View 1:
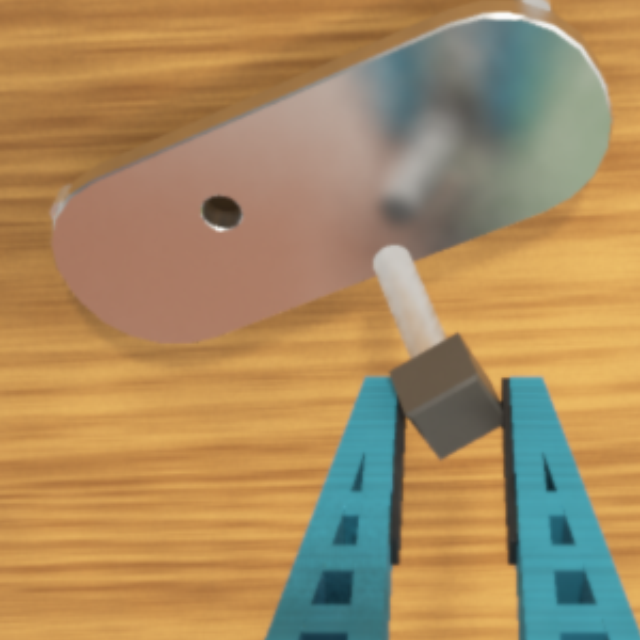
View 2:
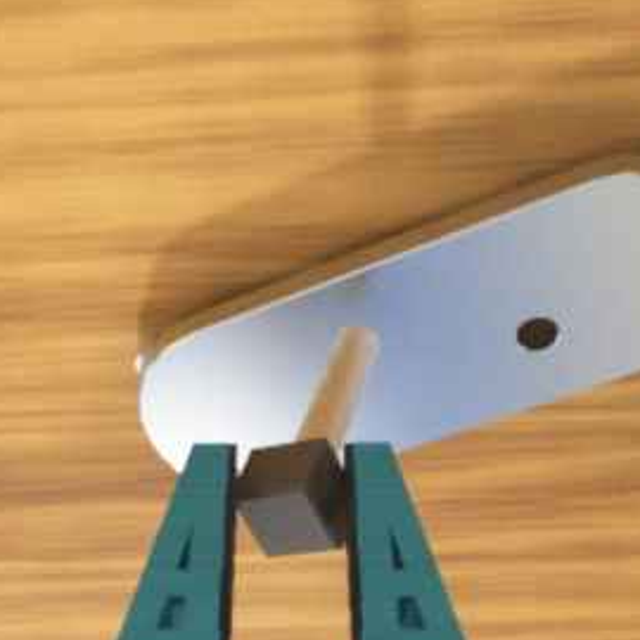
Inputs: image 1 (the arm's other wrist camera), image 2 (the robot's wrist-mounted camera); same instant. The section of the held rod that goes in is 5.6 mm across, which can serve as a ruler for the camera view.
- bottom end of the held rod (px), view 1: [391, 261]
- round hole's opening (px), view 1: [221, 212]
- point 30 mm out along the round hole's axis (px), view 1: [186, 347]
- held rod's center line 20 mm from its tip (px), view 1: [428, 347]
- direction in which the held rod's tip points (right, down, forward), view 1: [-0.28, -0.60, 0.75]
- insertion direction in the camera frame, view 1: [0.00, -0.64, 0.77]
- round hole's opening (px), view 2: [537, 335]
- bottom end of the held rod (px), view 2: [358, 341]
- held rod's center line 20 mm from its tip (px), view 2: [318, 441]
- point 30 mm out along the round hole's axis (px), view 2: [573, 487]
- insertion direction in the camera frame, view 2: [0.00, -0.64, 0.77]
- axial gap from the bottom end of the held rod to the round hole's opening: 6.5 mm
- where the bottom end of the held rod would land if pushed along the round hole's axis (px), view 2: [356, 311]
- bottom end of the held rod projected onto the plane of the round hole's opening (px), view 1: [393, 235]

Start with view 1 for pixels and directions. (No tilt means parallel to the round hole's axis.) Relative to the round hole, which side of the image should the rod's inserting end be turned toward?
Right

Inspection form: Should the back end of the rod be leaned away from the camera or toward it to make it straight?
The back end should be leaned 4.3° away from the camera.

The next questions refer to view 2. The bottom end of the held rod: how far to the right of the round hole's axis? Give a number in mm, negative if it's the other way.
-23.9

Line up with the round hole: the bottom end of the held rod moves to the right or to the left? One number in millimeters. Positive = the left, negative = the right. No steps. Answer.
-23.9
